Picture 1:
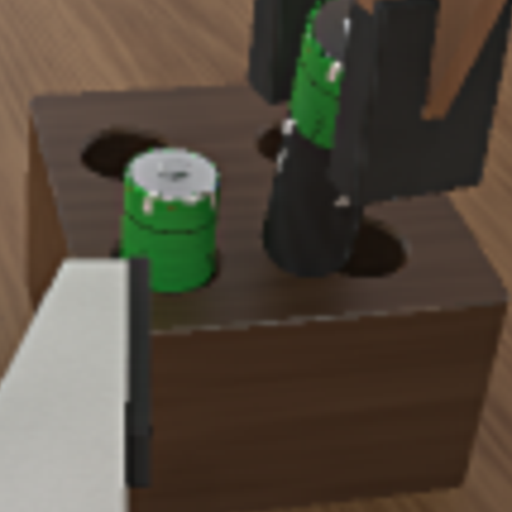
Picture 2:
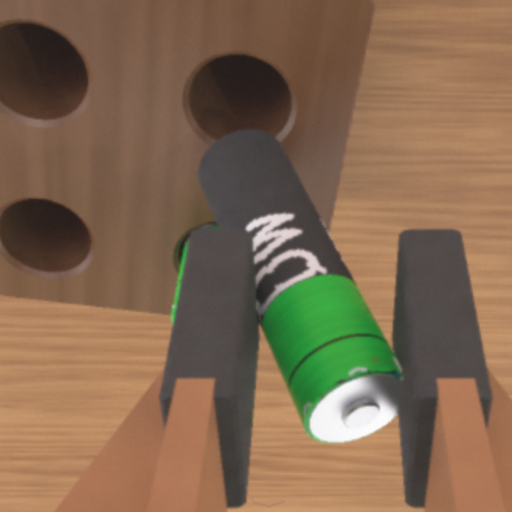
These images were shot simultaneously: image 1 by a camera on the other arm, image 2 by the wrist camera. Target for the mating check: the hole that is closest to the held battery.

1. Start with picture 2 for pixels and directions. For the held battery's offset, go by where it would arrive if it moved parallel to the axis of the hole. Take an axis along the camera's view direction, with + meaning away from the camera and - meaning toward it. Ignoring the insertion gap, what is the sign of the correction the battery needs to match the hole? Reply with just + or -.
-
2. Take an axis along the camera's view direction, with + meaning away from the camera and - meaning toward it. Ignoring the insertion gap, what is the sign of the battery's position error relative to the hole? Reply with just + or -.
+
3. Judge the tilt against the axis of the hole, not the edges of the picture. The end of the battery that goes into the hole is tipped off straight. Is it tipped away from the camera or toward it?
toward
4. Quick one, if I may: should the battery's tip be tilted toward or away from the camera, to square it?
Away
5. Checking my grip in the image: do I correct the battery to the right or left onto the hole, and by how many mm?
Left, 1.5 mm
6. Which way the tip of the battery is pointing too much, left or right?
It points too much to the left.
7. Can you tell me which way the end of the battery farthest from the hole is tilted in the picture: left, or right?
Right
